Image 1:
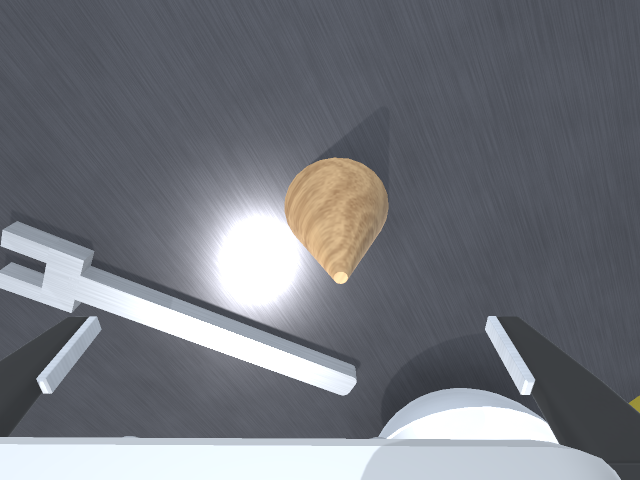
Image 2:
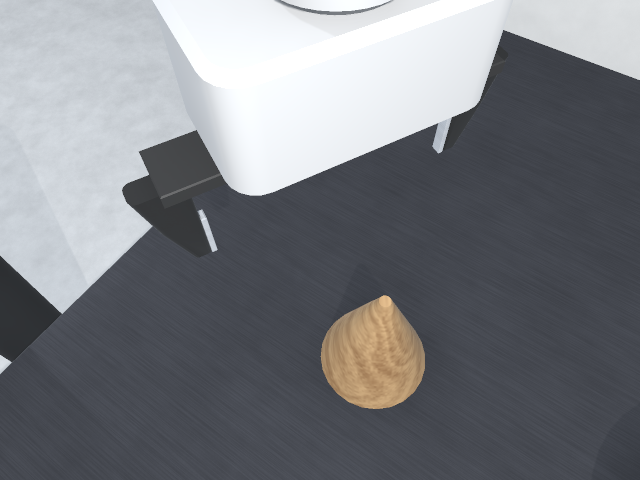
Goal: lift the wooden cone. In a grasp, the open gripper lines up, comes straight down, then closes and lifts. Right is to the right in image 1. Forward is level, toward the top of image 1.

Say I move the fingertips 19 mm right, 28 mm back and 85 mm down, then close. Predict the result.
It's held firmly, and lifts cleanly.

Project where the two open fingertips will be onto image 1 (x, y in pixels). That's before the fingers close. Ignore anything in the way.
(236, 258) and (450, 257)

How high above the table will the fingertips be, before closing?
70 mm
